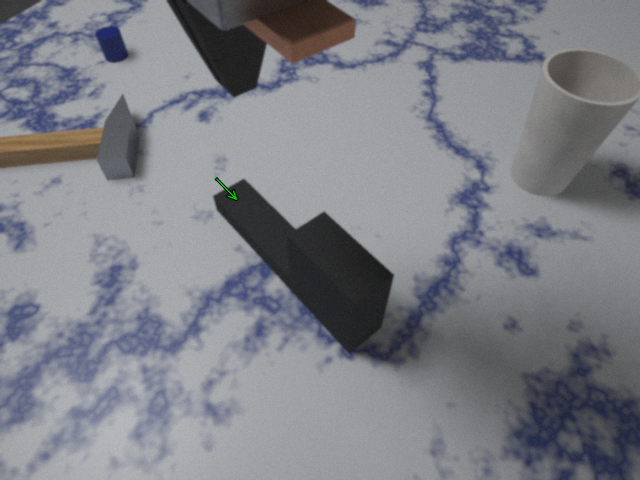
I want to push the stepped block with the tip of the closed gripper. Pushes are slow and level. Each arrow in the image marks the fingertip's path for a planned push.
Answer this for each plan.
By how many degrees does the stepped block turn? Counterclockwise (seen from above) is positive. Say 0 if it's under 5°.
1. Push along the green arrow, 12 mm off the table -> 0
